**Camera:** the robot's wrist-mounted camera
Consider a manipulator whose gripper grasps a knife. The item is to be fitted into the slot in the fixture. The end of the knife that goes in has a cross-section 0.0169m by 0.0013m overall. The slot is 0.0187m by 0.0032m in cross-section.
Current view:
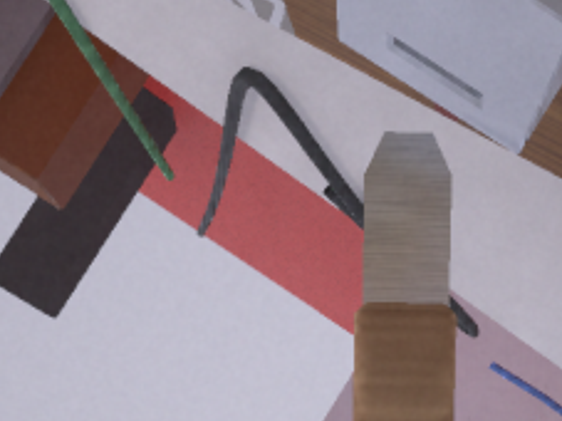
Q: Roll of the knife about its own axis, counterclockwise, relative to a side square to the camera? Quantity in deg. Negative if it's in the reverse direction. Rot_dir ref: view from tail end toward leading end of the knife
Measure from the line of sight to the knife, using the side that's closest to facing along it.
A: 0.6
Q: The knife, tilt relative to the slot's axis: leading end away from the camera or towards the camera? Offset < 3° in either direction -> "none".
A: none
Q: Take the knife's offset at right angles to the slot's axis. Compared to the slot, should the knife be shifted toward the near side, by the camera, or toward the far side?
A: Toward the near side, 10 mm.
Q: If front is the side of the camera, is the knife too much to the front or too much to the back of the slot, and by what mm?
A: Too much to the back, 10 mm.
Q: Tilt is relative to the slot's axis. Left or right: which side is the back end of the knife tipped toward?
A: Right
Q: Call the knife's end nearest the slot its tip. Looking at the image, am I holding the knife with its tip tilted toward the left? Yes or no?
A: Yes
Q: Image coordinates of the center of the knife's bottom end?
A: (408, 132)
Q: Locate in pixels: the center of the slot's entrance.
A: (435, 71)
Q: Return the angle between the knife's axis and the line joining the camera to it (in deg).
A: 70.7
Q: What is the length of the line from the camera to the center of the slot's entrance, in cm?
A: 15.6 cm
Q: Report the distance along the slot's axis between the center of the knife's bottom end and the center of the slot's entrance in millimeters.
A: 8 mm
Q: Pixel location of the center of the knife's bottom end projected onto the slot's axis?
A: (413, 107)
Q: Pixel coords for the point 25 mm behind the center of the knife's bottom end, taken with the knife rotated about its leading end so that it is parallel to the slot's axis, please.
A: (340, 241)
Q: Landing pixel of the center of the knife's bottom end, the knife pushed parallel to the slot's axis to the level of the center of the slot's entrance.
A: (429, 99)
